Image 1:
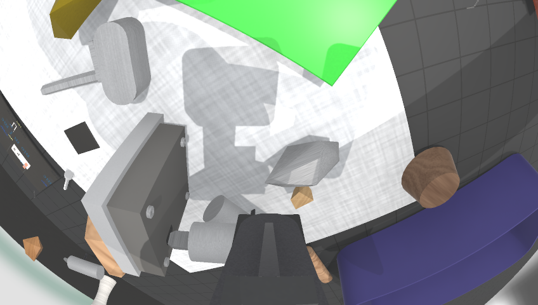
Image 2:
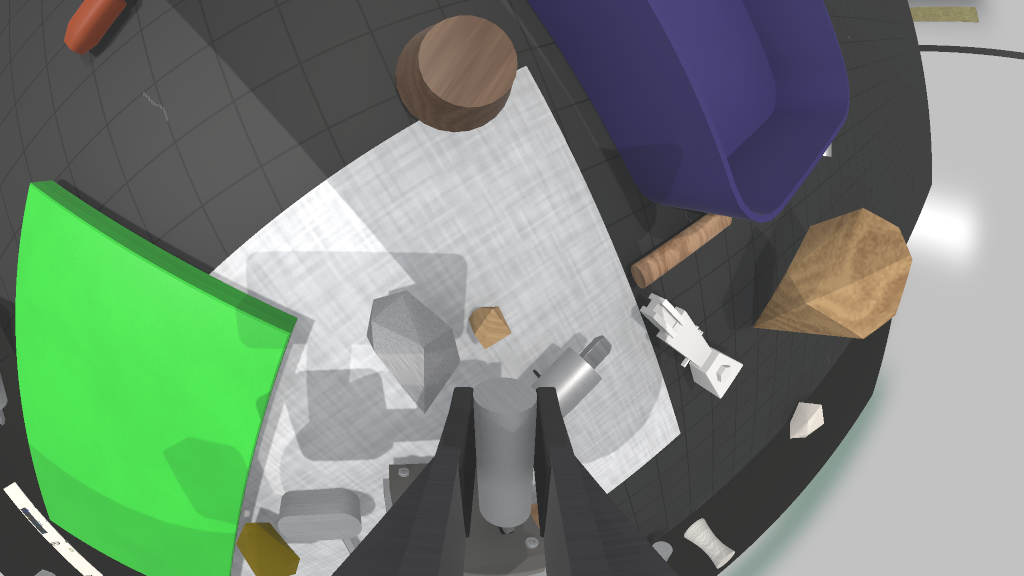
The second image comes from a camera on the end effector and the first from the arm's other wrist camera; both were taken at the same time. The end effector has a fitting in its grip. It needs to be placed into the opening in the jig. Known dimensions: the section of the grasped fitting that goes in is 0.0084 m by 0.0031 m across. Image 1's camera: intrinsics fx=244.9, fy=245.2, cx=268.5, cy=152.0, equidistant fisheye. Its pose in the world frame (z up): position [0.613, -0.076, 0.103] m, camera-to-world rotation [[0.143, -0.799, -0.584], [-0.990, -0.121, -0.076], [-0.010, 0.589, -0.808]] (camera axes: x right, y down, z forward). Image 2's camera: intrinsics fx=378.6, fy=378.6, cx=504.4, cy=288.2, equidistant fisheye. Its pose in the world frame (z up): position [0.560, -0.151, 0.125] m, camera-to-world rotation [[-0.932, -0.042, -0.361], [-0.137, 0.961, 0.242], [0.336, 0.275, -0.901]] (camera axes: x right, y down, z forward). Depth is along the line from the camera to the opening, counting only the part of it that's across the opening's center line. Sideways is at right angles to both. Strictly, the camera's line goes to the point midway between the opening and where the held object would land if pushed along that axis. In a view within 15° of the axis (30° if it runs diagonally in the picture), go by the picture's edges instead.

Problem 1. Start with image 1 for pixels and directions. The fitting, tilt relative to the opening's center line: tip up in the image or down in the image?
down

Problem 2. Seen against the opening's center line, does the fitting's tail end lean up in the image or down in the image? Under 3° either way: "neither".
up

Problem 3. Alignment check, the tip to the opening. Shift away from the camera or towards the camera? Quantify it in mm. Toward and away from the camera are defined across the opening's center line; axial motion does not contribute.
1.8 mm away

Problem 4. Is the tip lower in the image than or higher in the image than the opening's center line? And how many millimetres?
2.0 mm lower

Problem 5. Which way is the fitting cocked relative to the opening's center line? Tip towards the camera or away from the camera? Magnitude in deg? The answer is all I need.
7° away

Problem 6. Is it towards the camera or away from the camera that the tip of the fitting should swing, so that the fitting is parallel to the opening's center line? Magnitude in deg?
7° towards

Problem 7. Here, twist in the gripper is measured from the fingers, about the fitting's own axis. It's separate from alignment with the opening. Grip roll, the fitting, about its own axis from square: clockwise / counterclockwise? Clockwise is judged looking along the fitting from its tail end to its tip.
counterclockwise

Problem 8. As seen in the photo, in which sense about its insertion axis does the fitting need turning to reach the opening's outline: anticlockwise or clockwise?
clockwise

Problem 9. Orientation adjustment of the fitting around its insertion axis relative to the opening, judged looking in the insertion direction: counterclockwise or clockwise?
clockwise

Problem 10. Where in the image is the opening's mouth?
[169, 234]

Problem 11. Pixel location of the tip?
[169, 239]

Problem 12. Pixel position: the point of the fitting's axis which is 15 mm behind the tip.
[200, 241]

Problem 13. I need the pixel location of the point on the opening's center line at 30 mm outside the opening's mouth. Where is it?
[232, 245]

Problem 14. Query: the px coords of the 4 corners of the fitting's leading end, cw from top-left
[170, 232], [171, 234], [169, 245], [167, 243]

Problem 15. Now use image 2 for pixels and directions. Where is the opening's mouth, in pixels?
[503, 523]

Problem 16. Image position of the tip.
[504, 527]

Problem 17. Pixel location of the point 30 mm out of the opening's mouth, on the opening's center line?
[517, 463]

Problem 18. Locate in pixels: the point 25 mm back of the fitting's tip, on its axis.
[504, 480]

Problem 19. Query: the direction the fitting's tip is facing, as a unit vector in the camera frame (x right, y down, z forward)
[0.00, 0.96, 0.28]

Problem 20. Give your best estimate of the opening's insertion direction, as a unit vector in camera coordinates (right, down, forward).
[-0.15, 0.96, 0.24]

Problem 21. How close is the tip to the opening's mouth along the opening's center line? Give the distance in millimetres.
0.9 mm

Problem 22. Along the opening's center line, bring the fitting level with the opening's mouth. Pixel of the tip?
[504, 529]

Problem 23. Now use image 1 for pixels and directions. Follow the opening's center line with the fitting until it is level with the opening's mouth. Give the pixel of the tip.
[167, 238]

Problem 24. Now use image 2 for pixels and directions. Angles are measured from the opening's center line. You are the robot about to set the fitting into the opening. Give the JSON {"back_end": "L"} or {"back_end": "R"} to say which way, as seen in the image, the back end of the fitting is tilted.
{"back_end": "L"}

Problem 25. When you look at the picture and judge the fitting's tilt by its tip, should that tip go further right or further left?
The tip should go further left.
